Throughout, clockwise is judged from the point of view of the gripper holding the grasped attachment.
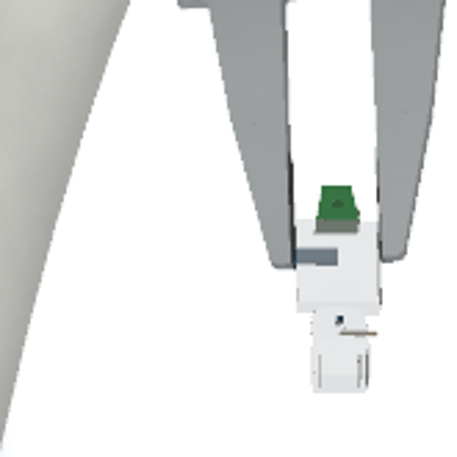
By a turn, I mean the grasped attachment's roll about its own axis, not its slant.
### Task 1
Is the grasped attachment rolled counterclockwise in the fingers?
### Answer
Yes
